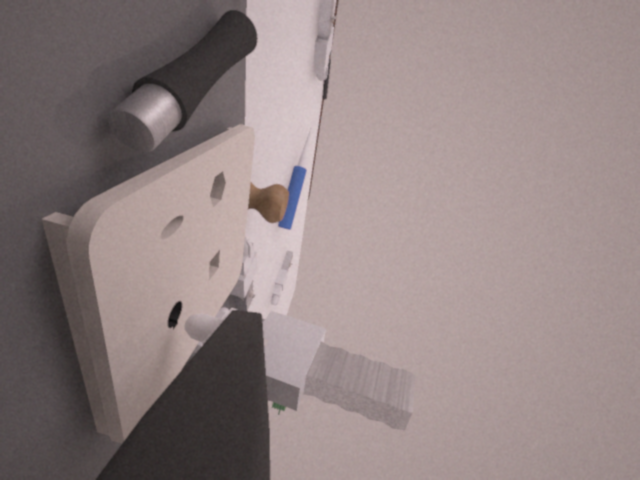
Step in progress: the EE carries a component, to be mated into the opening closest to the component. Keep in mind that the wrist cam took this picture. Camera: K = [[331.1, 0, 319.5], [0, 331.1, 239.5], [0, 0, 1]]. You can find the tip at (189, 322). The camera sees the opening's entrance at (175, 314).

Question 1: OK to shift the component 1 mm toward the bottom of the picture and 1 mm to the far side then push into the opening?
Not yet. That move goes the wrong way. Tilt the component's back end 3° toward the top of the picture and 10° to the far side, pivoting on its tip. Shift the component 1 mm toward the top of the picture and 1 mm to the far side. Then guide it straight in.
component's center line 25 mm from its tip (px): (263, 349)
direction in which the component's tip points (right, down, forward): [-0.94, -0.25, 0.21]
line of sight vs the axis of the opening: 69°
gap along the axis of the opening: 6 mm
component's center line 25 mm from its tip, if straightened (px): (267, 344)
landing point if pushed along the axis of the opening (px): (172, 318)
